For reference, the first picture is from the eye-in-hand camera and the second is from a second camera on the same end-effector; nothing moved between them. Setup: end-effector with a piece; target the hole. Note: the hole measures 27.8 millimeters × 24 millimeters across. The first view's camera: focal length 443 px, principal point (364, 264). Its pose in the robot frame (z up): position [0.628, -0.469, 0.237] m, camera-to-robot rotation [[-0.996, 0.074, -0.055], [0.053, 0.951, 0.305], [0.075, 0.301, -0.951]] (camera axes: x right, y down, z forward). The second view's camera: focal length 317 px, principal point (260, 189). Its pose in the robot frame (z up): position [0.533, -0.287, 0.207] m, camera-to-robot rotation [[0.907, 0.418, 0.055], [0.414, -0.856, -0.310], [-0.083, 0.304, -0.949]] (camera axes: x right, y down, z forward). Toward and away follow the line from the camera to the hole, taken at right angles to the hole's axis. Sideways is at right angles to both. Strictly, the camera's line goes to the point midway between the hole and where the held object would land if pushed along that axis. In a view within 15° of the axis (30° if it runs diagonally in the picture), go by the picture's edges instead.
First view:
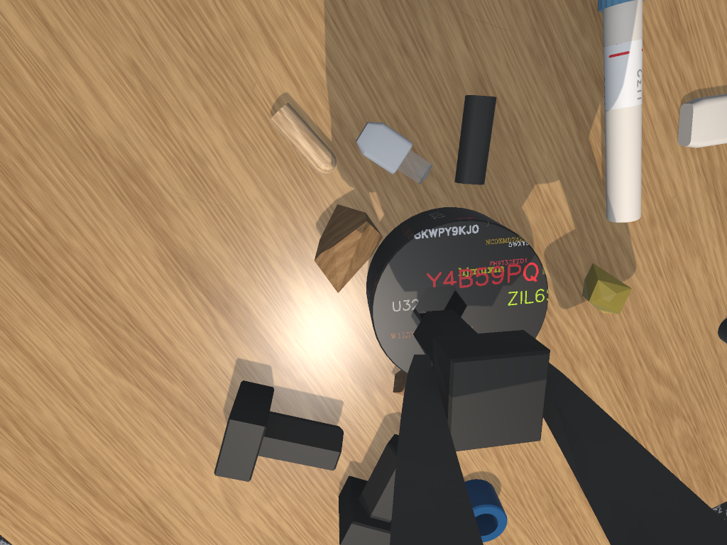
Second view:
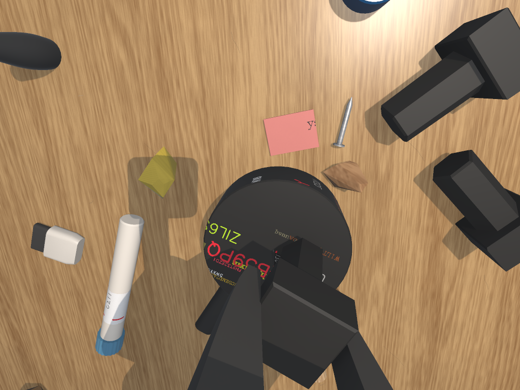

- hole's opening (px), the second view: (291, 259)
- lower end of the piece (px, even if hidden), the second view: (302, 257)
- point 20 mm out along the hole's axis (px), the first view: (450, 325)
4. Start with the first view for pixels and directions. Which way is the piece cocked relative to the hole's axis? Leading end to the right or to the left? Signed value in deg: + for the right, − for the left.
-6
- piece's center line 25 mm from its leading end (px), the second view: (299, 281)
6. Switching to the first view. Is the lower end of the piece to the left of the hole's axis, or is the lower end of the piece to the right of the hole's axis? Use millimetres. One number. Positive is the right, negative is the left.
-6.4
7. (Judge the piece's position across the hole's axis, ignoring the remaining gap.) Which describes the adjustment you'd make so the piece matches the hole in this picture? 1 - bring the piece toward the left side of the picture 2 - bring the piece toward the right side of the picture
2
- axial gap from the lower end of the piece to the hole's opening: 8.1 mm
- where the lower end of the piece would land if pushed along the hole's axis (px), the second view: (302, 250)
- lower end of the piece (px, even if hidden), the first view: (438, 331)
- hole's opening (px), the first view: (440, 308)
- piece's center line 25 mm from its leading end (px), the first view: (456, 353)
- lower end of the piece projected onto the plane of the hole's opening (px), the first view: (434, 324)
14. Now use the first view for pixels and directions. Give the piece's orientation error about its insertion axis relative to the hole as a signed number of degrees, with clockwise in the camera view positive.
4°
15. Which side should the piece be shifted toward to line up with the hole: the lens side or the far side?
the lens side
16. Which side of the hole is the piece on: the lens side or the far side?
the far side
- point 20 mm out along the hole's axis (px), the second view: (292, 277)
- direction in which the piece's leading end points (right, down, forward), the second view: [0.19, -0.30, 0.93]
